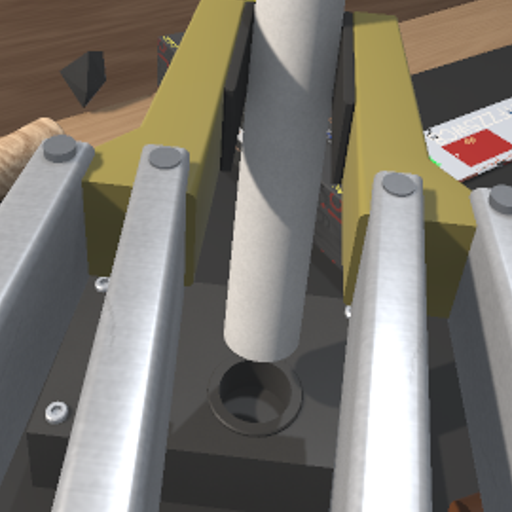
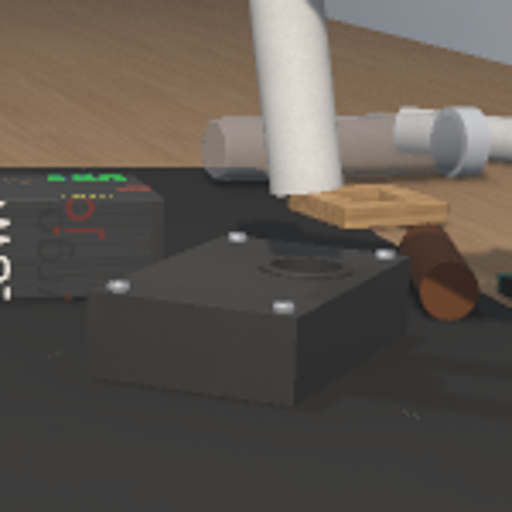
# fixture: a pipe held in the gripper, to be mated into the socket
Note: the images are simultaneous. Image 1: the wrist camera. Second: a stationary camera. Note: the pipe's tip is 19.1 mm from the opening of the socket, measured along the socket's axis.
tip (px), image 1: x=261, y=335
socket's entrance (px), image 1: x=255, y=389
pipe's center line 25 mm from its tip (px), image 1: x=271, y=247
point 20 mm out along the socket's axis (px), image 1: x=261, y=335
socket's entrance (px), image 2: x=306, y=265
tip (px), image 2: x=306, y=190
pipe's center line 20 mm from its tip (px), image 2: x=298, y=109
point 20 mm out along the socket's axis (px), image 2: x=310, y=186
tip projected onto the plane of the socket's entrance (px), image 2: x=303, y=264
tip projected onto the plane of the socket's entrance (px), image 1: x=255, y=387
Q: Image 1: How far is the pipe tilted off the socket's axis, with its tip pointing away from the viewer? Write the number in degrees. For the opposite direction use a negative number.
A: -9.5
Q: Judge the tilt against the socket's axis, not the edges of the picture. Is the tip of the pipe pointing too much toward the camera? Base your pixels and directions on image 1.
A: Yes
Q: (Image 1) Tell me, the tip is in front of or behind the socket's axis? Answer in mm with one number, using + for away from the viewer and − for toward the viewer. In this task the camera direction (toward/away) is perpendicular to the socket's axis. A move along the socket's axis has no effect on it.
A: +0.8
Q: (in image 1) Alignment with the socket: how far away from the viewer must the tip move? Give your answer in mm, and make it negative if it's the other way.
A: -0.8
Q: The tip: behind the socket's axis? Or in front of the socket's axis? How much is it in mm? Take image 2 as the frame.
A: 0.3 mm behind
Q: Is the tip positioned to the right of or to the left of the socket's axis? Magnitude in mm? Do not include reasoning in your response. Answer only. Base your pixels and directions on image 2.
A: 0.8 mm left
